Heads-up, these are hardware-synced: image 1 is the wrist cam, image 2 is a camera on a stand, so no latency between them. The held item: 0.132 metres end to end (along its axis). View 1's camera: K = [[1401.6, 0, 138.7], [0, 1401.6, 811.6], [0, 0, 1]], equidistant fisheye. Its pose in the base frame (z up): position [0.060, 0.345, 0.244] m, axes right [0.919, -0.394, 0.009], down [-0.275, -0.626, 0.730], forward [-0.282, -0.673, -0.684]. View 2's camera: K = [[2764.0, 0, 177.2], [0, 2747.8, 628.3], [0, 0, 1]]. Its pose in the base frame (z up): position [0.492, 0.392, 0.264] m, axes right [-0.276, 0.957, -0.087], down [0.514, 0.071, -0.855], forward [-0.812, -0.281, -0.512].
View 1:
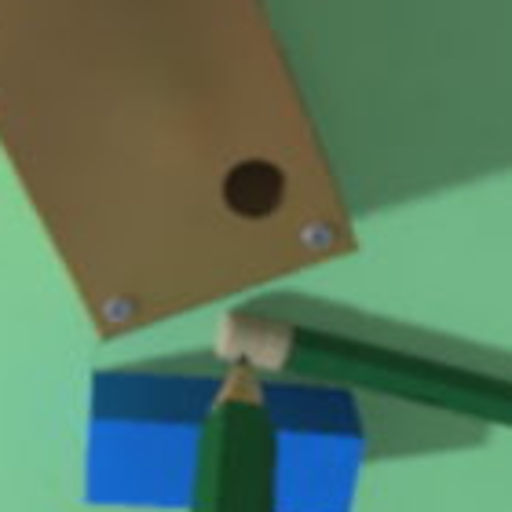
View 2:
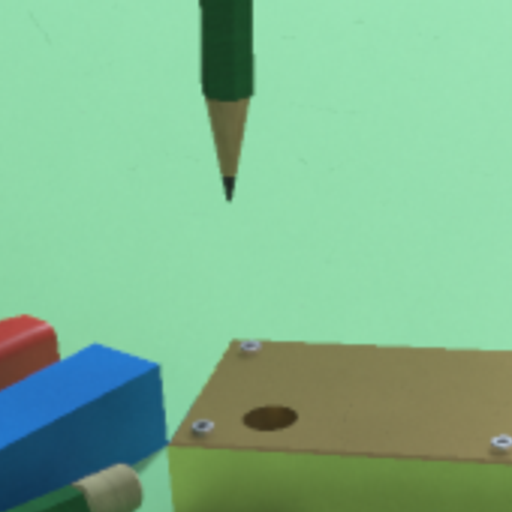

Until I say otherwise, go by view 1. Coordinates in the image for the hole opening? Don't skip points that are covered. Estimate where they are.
[255, 189]
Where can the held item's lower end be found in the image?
[243, 356]
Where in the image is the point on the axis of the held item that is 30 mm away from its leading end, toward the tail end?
[236, 472]
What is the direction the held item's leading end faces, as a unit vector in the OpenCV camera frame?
[0.09, -0.73, 0.68]
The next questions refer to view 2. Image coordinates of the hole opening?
[270, 418]
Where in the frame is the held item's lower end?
[229, 200]
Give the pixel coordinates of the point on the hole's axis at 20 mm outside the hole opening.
[262, 321]
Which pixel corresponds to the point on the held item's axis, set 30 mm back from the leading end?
[226, 39]
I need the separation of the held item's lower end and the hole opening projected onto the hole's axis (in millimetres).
40.6 mm
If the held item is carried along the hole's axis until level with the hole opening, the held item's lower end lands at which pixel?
[245, 398]
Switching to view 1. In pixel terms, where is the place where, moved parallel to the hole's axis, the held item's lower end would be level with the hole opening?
[226, 240]
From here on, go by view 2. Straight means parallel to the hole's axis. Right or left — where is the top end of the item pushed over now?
It is pushed over to the right.
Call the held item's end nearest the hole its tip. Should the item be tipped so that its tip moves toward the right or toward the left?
Its tip should move toward the right.
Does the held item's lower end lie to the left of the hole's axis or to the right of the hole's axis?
Left
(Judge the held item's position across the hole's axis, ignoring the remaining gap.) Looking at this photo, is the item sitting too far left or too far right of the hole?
It's sitting too far left.
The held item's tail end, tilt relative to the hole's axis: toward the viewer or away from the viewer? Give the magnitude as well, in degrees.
Away, 4°
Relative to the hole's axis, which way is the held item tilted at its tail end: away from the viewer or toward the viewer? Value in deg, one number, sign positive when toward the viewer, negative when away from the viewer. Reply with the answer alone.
-4
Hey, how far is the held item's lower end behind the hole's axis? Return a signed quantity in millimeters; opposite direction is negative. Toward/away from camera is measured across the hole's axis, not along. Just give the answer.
+9.2
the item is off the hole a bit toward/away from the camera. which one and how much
away, 9.2 mm
